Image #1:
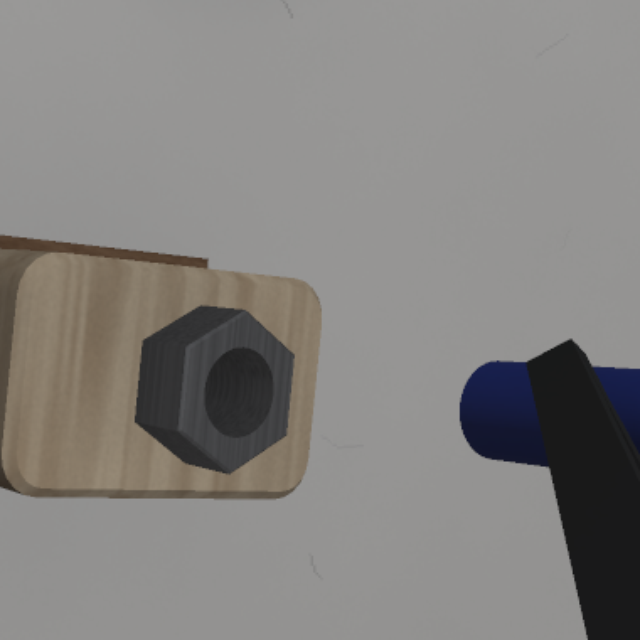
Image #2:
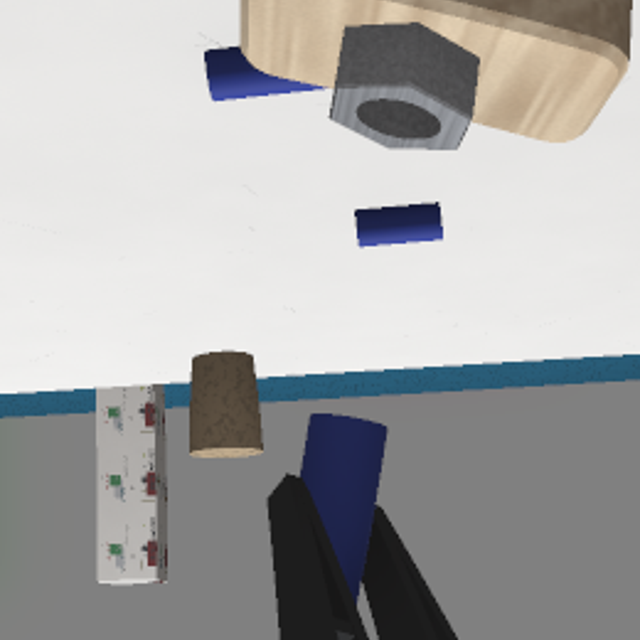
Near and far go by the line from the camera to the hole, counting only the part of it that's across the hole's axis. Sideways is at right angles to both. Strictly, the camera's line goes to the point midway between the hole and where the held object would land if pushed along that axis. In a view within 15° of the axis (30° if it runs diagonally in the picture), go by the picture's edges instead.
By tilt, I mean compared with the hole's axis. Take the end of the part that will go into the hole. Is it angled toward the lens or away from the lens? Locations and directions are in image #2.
Toward the lens
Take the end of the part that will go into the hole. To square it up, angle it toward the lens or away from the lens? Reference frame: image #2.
Away from the lens
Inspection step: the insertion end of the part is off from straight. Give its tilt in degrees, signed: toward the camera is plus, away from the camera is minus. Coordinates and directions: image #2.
3°
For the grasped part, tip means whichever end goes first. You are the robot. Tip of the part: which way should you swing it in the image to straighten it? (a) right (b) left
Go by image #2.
a
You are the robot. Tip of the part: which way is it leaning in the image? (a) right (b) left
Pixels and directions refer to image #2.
b
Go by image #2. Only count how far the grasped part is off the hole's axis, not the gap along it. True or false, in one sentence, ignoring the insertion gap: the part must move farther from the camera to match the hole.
False, it must not move farther from the camera.
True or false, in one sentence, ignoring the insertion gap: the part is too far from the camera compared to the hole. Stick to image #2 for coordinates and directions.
True, it is too far from the camera.
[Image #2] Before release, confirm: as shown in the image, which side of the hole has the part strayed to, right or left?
Right
